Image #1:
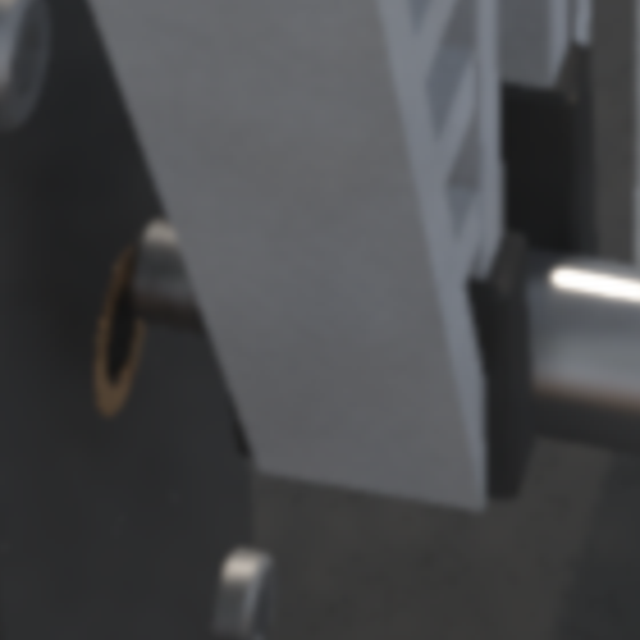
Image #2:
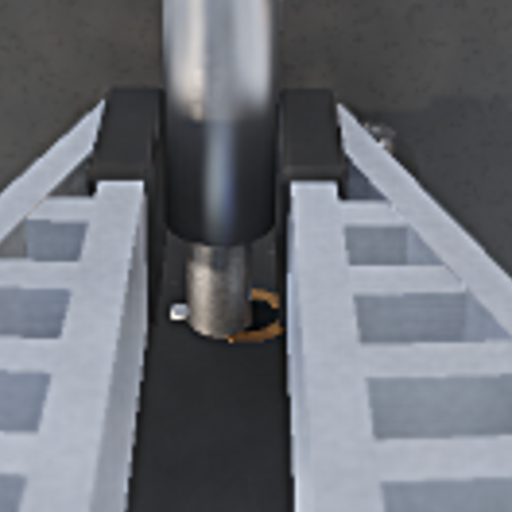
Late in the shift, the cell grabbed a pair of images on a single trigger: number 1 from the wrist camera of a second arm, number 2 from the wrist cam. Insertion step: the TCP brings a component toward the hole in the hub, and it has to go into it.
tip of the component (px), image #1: (134, 269)
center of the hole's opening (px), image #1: (121, 330)
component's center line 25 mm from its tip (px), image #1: (606, 355)
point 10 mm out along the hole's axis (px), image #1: (307, 365)
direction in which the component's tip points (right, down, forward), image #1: [-0.94, -0.14, 0.30]
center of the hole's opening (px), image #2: (245, 314)
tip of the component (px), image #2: (219, 326)
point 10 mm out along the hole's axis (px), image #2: (246, 219)
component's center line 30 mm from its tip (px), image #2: (221, 9)
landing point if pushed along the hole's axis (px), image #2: (219, 328)
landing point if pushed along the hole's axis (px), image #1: (132, 268)
